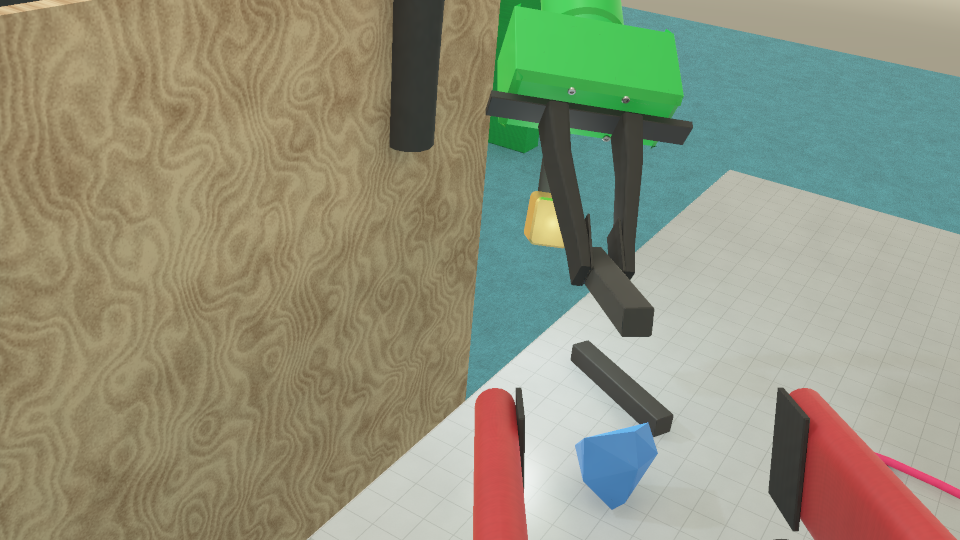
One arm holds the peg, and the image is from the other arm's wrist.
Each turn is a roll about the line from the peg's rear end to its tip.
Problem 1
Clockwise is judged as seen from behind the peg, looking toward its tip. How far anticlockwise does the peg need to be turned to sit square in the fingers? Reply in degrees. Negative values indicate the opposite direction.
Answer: 8

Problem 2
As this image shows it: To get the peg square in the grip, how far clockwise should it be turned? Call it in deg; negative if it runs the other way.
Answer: 8

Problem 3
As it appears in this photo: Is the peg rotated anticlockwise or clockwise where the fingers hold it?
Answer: anticlockwise
